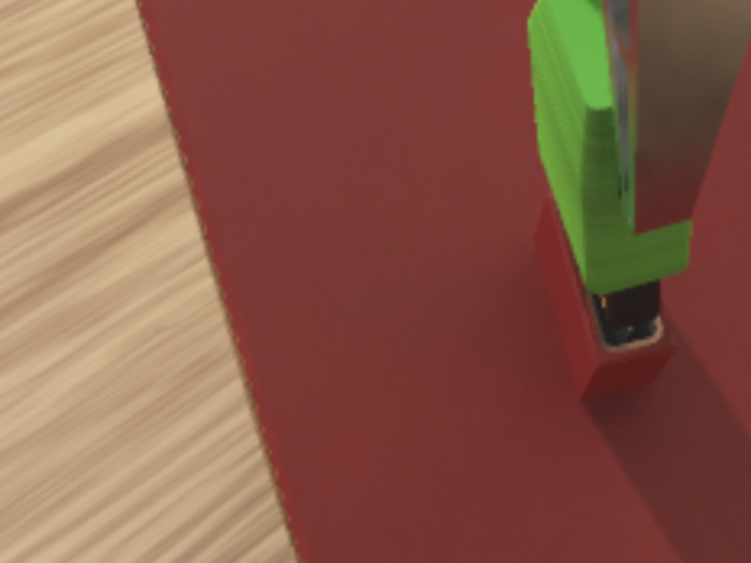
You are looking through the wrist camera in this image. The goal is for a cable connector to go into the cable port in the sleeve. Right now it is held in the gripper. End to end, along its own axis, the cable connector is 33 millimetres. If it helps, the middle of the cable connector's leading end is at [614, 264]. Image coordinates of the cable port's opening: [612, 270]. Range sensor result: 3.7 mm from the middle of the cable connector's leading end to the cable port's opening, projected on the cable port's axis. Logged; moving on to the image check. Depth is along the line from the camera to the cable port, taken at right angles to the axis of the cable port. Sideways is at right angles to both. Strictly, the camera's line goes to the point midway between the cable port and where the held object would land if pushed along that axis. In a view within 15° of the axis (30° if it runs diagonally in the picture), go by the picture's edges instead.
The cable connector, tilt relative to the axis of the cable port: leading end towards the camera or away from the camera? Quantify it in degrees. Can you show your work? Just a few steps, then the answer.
Leading end at [614, 264]
20 mm back along its center line: [611, 136]
If it were straight, that would be at [648, 189]
The difference has a component of 35.8 px away from the camera
At about 10.77 px/mm, that's 35.8 / 10.77 = 3.3 mm
Its tail end leans asin(3.3 / 20) = 9° that way, so its leading end points towards the camera
=> Towards, 9 degrees
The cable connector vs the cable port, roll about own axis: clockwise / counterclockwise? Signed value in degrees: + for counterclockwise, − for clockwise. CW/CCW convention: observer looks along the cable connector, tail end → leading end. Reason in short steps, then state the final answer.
Across its leading end, its midline runs from [590, 271] to [639, 257]
Matched to the cable port, that would run from [590, 271] to [639, 257]
So it's rolled about 0°
=> 0
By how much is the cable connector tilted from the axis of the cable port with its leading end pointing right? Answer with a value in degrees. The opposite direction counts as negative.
14
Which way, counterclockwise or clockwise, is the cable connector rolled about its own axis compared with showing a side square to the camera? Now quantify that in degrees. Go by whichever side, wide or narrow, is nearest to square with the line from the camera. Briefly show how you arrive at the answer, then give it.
Across its leading end, its midline runs from [590, 271] to [639, 257]
Square to the camera, that would run from [588, 265] to [640, 263]
So it's rolled about 16° counterclockwise
=> Counterclockwise, 16 degrees
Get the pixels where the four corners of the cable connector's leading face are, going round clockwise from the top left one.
[568, 210], [617, 196], [661, 319], [611, 333]
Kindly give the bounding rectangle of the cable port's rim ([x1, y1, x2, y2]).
[565, 191, 659, 348]
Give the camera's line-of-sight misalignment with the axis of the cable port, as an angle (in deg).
20 degrees
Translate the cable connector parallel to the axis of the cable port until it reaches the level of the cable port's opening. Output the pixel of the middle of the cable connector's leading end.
[609, 276]
